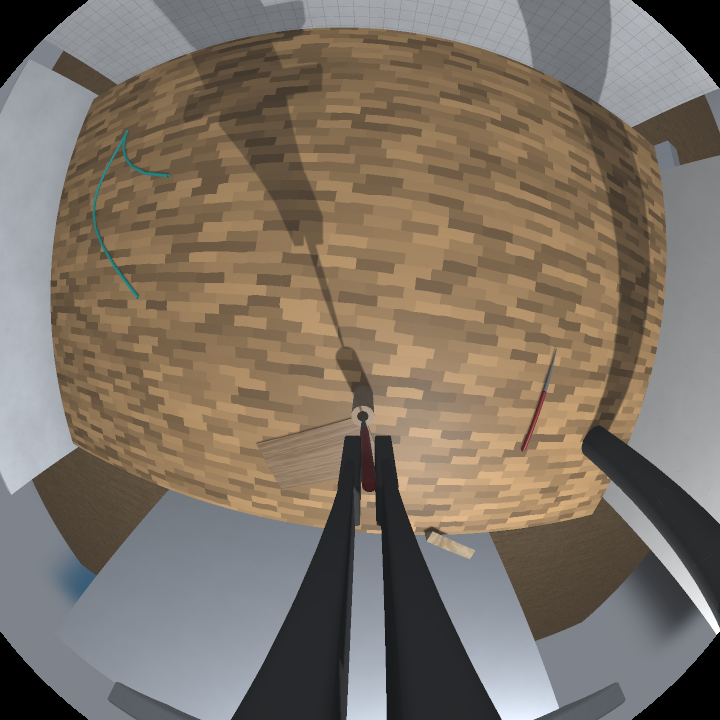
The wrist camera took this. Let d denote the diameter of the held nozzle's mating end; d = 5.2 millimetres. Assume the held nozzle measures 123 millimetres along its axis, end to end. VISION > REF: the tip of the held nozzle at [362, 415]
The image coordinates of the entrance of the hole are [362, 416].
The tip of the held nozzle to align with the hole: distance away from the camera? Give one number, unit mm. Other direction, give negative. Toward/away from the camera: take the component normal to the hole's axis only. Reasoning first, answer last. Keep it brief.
Tip at [362, 415], hole at [362, 416]
Gap along the axis ≈ 0.3 mm
Pushed straight in, it lands at [362, 415]
Its miss has a component of 0.9 px toward the camera
Scale that way ≈ 1.15 px/mm
Offset = 0.9 / 1.15 = 0.8 mm
Answer: +0.8
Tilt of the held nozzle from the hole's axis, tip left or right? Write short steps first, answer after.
Tip at [362, 415]
50 mm back along its center line: [364, 432]
If it were straight, that would be at [361, 449]
The difference has a component of 2.2 px right
At about 1.64 px/mm, that's 2.2 / 1.64 = 1.3 mm
Its rear end leans asin(1.3 / 50) = 1° that way, so its tip points left
Answer: left
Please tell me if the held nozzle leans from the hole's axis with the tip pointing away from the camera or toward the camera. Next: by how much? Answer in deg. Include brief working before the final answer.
If it were straight, the held nozzle would be seen about 25° from end-on
It's seen about 12° from end-on
Its rear end leans 25 - 12 = 13° toward the camera, so its tip points away from the camera
Answer: 13 degrees away
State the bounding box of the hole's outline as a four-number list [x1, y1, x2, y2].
[357, 411, 368, 421]
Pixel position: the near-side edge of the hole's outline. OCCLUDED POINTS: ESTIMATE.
[362, 411]
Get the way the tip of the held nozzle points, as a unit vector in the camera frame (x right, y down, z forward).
[-0.01, -0.01, 1.00]
